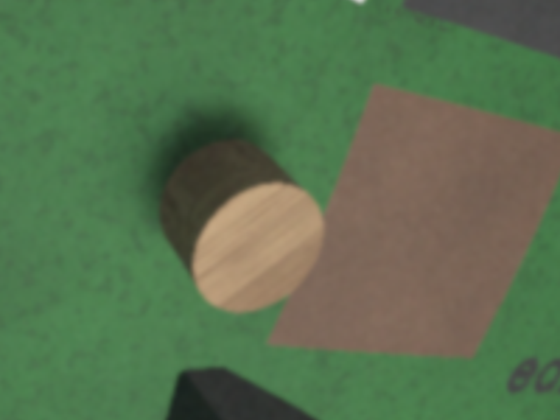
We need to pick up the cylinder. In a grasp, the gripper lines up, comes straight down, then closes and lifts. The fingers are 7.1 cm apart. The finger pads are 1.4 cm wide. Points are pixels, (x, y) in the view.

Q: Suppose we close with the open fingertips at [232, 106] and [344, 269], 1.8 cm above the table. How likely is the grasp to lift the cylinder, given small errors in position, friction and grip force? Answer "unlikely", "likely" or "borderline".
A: borderline
